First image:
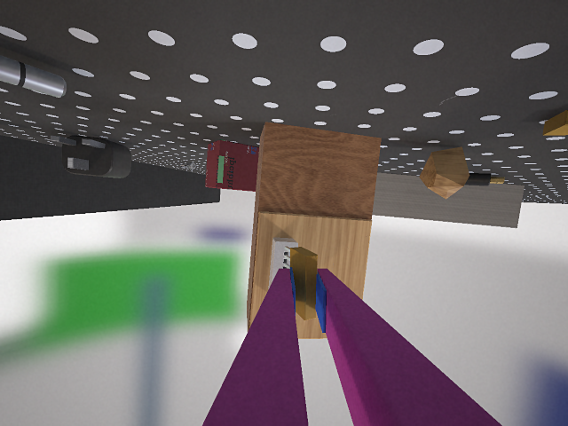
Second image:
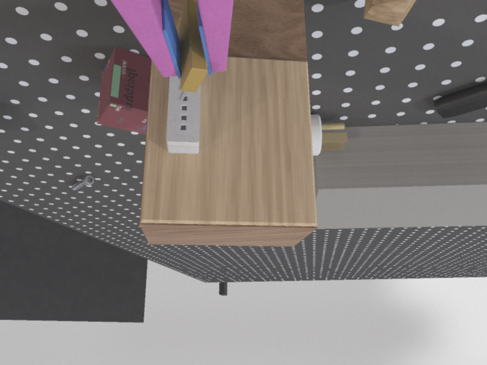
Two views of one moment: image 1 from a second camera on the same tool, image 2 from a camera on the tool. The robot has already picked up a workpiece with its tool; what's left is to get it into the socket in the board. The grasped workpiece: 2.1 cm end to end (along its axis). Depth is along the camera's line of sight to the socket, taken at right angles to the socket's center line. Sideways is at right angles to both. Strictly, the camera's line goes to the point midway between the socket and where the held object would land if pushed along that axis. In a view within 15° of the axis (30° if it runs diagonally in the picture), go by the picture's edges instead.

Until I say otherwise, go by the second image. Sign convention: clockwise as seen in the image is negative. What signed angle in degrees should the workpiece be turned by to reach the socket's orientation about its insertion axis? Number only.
-5
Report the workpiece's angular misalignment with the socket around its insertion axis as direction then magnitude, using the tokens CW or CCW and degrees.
CCW 5
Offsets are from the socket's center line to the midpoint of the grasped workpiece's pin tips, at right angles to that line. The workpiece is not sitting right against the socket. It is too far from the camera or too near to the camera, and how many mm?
Too far from the camera, by 4.9 mm.
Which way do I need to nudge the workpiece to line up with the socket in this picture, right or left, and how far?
Right, 1.1 mm
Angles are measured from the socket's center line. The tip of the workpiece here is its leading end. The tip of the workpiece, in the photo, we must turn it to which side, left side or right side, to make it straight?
right
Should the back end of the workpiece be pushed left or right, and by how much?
Left, 14°
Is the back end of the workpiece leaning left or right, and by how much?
Right, 14°
